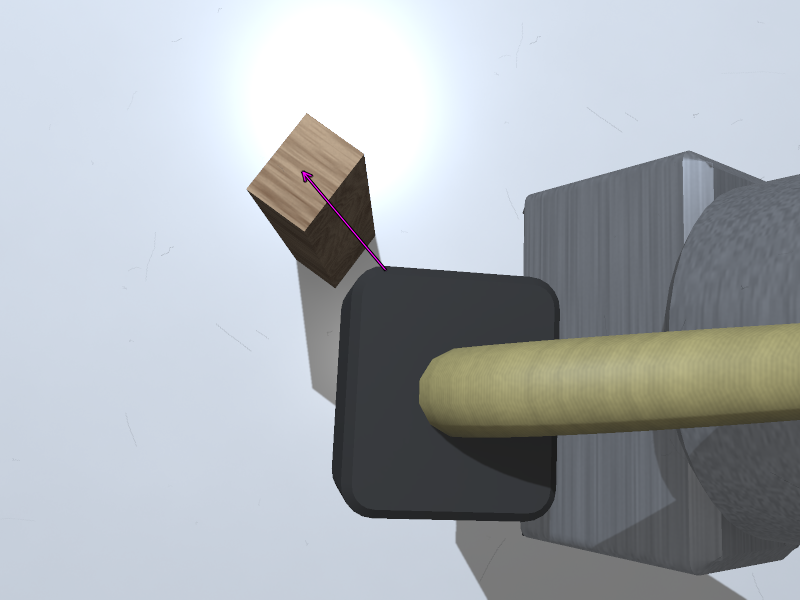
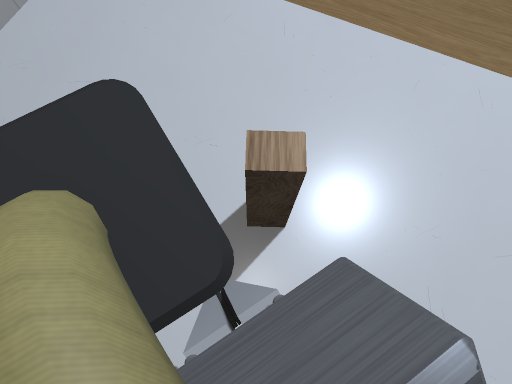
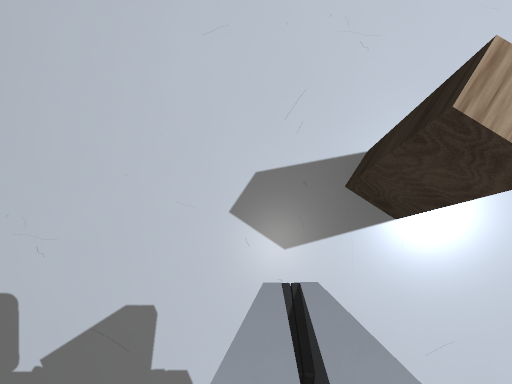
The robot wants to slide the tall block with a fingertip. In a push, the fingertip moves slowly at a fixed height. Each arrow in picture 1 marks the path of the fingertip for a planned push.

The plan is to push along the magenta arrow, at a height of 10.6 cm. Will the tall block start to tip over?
Yes.

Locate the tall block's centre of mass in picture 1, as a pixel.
(323, 216)
